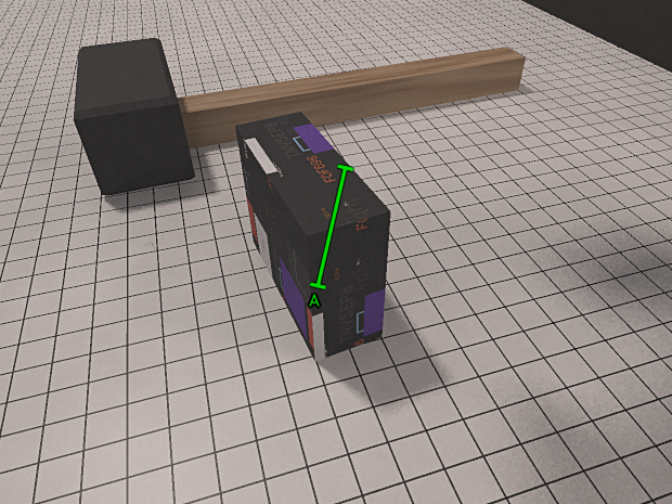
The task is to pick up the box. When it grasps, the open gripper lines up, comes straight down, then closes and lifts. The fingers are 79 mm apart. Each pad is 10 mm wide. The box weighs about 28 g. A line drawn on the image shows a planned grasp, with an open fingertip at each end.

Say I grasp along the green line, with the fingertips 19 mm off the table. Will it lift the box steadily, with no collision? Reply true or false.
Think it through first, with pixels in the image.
Open fingertips: (317, 285) and (345, 167)
Way in: a finger hits the box at (327, 201).
Answer: false
